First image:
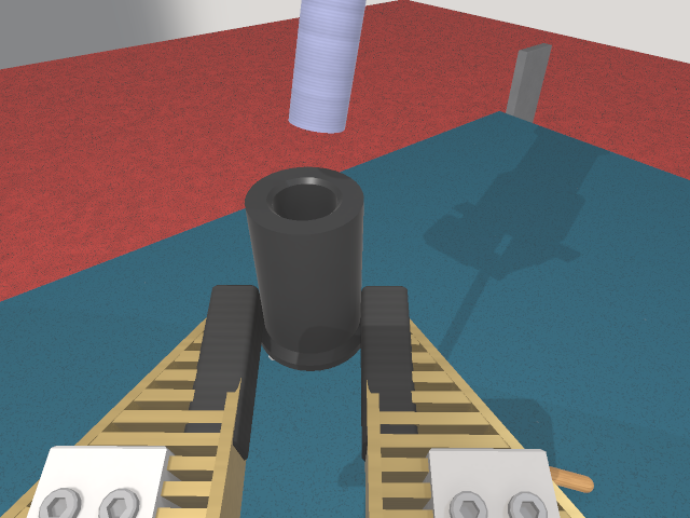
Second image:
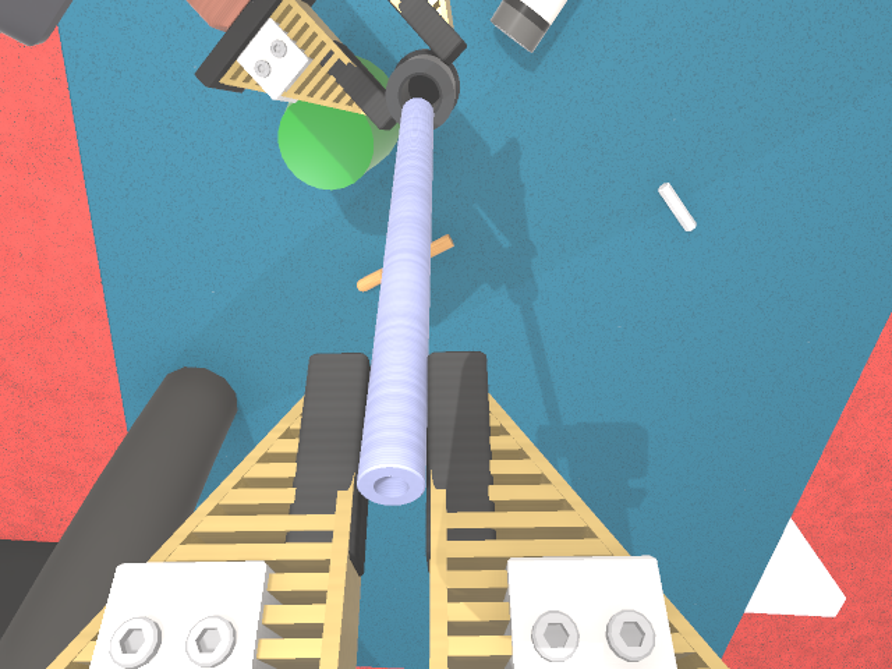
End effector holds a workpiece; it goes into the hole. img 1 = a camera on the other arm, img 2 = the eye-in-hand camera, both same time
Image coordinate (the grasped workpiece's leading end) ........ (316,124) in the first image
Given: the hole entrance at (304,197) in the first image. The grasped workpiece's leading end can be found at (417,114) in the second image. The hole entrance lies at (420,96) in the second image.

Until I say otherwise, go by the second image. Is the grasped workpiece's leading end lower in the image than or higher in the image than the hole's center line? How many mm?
Lower, 3.3 mm
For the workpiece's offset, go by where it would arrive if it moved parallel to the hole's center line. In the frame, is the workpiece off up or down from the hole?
down
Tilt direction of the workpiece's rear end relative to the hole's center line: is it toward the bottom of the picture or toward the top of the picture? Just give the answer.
Down
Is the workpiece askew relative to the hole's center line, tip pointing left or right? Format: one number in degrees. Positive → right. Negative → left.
-1
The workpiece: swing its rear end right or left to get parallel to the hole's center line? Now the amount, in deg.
Left, 1°
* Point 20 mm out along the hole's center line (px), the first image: (296,74)
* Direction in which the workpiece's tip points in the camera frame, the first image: [-0.17, 0.85, 0.49]
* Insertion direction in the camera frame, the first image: [0.00, 0.74, 0.67]
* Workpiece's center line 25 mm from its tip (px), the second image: (414,155)
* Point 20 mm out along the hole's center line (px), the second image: (415,104)
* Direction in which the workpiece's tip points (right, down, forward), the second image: [-0.01, -0.66, 0.75]
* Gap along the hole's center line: 11.7 mm
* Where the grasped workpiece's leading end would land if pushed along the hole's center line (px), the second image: (420,108)
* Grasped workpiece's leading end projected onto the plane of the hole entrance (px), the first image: (319,189)
